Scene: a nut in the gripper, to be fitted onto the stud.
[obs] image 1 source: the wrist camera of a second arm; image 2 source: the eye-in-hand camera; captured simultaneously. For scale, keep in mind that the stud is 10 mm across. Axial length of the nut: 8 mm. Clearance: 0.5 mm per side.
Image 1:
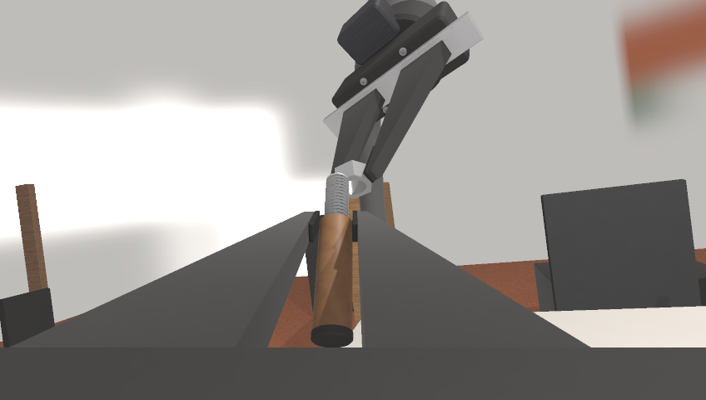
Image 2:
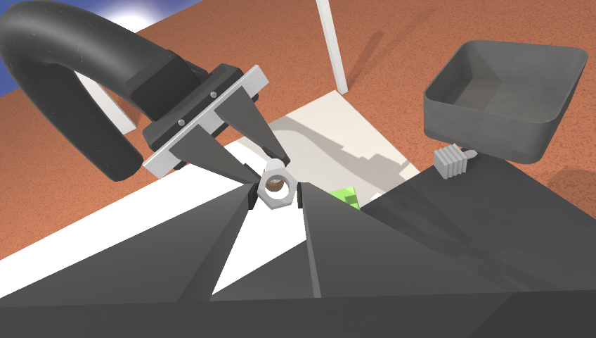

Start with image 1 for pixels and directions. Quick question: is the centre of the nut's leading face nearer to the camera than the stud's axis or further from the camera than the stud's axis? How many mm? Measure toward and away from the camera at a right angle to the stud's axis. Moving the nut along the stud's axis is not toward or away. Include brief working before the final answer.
Leading end at (354, 187), stud at (337, 180)
Gap along the axis ≈ 3.2 mm
Pushed straight on, it lands at (354, 193)
Its miss has a component of 12.6 px further from the camera
Scale that way ≈ 1.51 px/mm
Offset = 12.6 / 1.51 = 8.3 mm
So: 8.3 mm further
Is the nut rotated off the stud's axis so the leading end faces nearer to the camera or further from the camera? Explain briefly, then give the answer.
Leading end at (354, 187)
10 mm back along its center line: (351, 170)
If it were straight, that would be at (354, 171)
The difference has a component of 1.1 px nearer to the camera
At about 1.49 px/mm, that's 1.1 / 1.49 = 0.7 mm
Its rear end leans asin(0.7 / 10) = 4° that way, so its leading end points further from the camera
So: Further
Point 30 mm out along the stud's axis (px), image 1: (339, 133)
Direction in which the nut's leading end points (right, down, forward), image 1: [0.11, 0.82, -0.57]
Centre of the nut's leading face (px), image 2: (276, 190)
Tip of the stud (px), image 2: (275, 168)
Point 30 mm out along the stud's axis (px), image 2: (275, 156)
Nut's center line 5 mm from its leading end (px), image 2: (277, 188)
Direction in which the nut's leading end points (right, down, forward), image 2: [-0.11, 0.27, 0.96]
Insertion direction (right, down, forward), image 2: [-0.08, 0.14, 0.99]
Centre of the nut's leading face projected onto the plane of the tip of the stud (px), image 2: (276, 191)
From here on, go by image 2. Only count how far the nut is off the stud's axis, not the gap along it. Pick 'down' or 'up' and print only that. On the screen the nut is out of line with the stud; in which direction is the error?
down
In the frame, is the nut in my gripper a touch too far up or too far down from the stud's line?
down
